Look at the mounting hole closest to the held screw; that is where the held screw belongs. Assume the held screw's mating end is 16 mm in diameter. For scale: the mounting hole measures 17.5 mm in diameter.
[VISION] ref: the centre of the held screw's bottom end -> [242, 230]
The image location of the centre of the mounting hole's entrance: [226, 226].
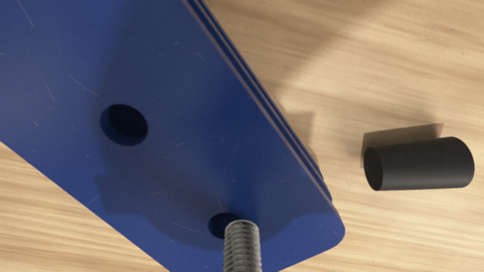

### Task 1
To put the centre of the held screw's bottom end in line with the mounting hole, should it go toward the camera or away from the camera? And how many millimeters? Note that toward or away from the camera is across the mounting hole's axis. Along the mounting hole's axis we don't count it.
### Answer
toward, 2 mm
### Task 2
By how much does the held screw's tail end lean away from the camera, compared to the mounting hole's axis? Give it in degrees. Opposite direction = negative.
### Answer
0
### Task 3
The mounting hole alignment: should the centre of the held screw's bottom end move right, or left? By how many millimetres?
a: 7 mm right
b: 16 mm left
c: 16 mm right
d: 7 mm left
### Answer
d
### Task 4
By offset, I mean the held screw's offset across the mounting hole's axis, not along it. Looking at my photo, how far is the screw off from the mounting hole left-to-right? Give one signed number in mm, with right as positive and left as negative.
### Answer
+7 mm
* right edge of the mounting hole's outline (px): [245, 227]
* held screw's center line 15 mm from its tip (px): [242, 259]
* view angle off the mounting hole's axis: 47°
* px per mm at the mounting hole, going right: 2.2
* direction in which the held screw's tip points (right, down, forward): [-0.01, -0.46, 0.89]
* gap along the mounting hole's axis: 0 mm
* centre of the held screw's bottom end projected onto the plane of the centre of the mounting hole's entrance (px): [242, 230]
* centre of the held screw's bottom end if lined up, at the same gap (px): [226, 226]
